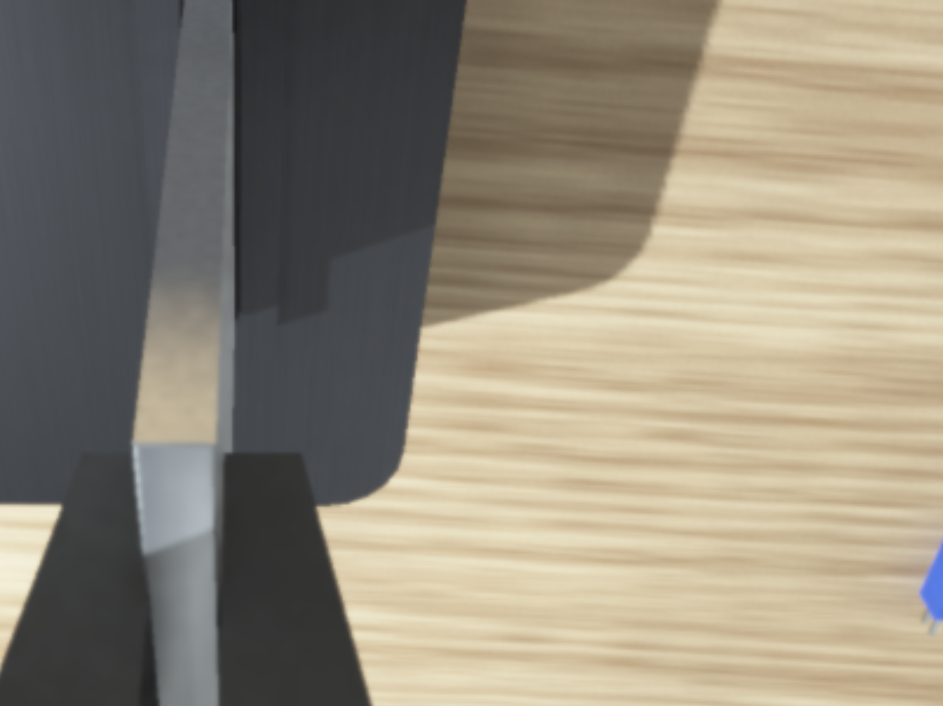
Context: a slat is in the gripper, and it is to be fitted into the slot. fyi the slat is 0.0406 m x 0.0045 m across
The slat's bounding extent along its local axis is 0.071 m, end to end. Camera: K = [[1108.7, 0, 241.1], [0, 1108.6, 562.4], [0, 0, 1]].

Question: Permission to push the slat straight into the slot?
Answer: Yes. It's lined up and straight, so slide it straight in.
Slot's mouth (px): [213, 166]
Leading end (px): [213, 172]
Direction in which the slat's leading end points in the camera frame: [0.01, -0.72, 0.69]
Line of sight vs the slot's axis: 26.5 degrees
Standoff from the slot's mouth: 1.5 mm
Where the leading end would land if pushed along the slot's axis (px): [213, 165]
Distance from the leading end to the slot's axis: 0.1 mm
